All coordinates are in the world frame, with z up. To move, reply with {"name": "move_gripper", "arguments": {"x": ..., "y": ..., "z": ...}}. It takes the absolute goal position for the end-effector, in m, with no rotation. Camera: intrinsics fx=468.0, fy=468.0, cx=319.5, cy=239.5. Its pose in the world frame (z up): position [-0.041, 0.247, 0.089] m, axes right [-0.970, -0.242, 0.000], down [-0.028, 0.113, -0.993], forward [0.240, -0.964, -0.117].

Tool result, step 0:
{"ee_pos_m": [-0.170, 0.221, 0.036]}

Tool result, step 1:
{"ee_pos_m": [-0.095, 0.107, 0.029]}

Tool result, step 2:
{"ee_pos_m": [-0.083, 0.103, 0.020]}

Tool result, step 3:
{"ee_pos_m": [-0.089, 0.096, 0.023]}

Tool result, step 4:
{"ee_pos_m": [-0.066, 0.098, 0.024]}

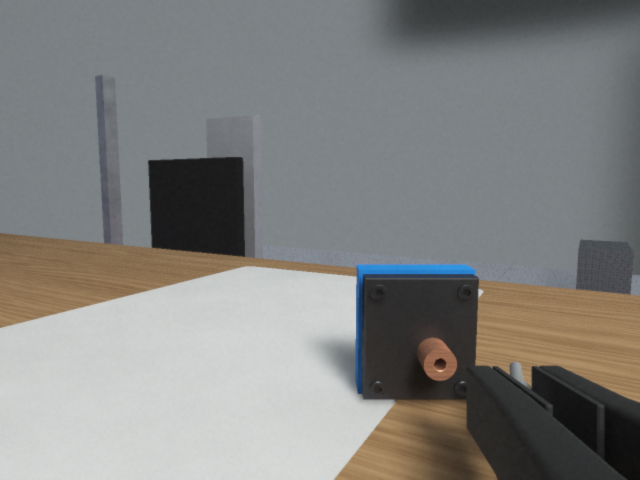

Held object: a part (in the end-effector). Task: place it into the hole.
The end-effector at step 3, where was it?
[-0.089, 0.096, 0.023]
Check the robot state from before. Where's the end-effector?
[-0.066, 0.098, 0.024]
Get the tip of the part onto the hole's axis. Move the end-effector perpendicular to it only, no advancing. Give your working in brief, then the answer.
Now at [-0.066, 0.098, 0.024]
Move by [0.024, 0.006, -0.002]
x: -0.066 + 0.024 = -0.042
y: 0.098 + 0.006 = 0.104
z: 0.024 - 0.002 = 0.022
Final answer: {"name": "move_gripper", "arguments": {"x": -0.042, "y": 0.104, "z": 0.022}}
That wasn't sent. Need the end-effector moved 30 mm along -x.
{"name": "move_gripper", "arguments": {"x": -0.096, "y": 0.098, "z": 0.024}}
